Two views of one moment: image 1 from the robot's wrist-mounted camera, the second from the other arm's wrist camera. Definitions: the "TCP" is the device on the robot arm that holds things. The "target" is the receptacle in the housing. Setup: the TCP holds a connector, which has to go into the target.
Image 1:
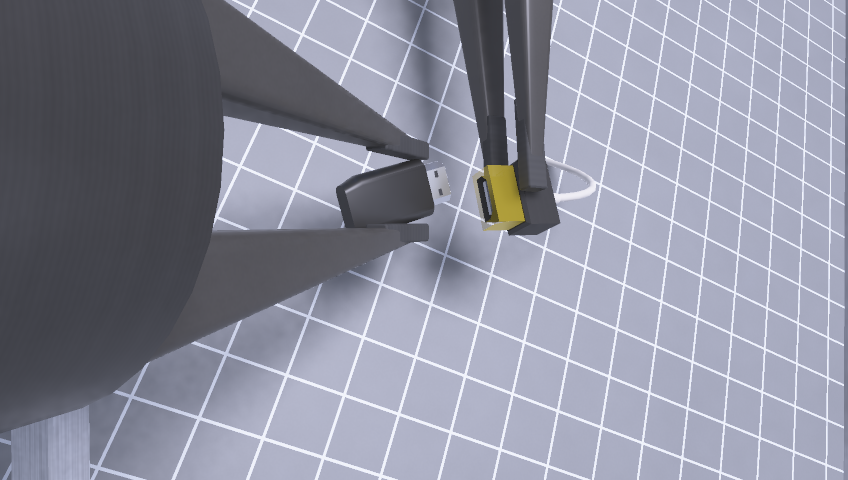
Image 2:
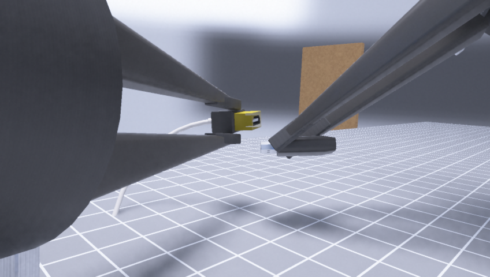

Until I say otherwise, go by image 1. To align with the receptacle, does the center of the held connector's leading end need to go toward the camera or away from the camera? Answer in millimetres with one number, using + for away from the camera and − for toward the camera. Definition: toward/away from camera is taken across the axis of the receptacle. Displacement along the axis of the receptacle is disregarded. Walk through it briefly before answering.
Image 1: tip at [444, 180], receptacle at [485, 198]
Image 2: tip at [260, 147], receptacle at [256, 120]
Let g be the gap along the axis, d the offset away from image 1's camera, and s the offset downward in image 1
s ≈ -5.6 mm
In image 1 it looks 13.9 mm out along the axis: 0.83 g + 0.56 d + 0.01 s = 13.9
In image 2 it looks 14.9 mm across the axis (down is positive): 0.96 d + 0.3 s = 14.9
Solving: g = 5.2 mm, d = 17.3 mm
Answer: -17.3
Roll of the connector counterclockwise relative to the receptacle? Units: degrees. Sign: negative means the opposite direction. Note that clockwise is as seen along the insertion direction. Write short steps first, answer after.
Across its tip, its midline runs from [439, 160] to [449, 200]
Matched to the receptacle, that would run from [436, 162] to [452, 198]
So it's rolled about 19° clockwise
Answer: -19
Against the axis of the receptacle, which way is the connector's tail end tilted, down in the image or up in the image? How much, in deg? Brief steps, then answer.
Tip at [444, 180]
30 mm back along its center line: [369, 203]
If it were straight, that would be at [363, 178]
The difference has a component of 24.5 px down in the image
At about 3.15 px/mm, that's 24.5 / 3.15 = 7.8 mm
Its tail end leans asin(7.8 / 30) = 15° that way, so its tip points up in the image
Answer: Down, 15°
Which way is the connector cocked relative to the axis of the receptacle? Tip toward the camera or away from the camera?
Away
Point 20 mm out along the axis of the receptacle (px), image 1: [430, 197]
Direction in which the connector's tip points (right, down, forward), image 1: [0.81, -0.29, 0.50]
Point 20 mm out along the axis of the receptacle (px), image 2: [291, 119]
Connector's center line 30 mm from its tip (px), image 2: [316, 146]
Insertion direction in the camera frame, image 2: [-0.94, 0.00, 0.33]
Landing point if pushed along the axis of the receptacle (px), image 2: [251, 147]
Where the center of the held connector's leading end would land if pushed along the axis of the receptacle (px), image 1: [457, 180]
